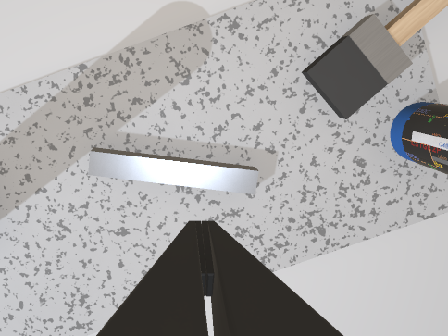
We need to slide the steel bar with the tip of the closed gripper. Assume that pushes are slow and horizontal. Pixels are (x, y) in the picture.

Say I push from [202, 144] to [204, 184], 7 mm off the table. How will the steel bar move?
It slides, and turns clockwise by about 25° (seen from above).
